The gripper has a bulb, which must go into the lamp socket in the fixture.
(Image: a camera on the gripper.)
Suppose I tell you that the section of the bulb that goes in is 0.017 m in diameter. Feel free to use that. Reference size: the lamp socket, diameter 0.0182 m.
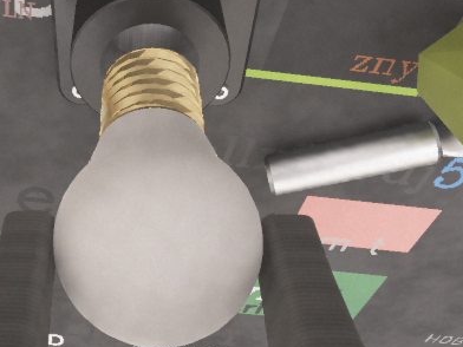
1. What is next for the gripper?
It's lined up and straight, so guide it straight in.

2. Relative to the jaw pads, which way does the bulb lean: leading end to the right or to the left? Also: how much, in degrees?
0.0°
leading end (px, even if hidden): x=149, y=84
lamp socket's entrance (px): x=149, y=67
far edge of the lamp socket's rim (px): x=150, y=106
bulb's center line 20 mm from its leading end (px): x=153, y=163
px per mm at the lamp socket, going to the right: 5.5
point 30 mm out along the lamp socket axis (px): x=154, y=187
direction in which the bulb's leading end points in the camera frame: [0.04, -0.72, 0.69]
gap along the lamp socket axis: 4.8 mm
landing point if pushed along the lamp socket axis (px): x=149, y=68
